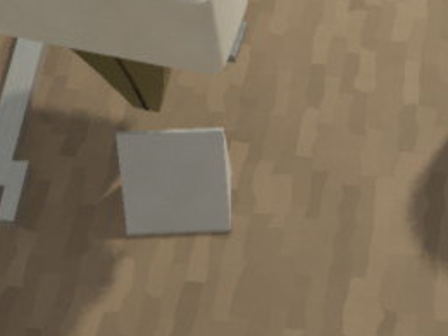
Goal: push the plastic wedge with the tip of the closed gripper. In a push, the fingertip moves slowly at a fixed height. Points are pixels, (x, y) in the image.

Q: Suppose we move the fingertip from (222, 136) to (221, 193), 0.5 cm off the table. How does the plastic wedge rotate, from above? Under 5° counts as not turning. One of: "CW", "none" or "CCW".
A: CW
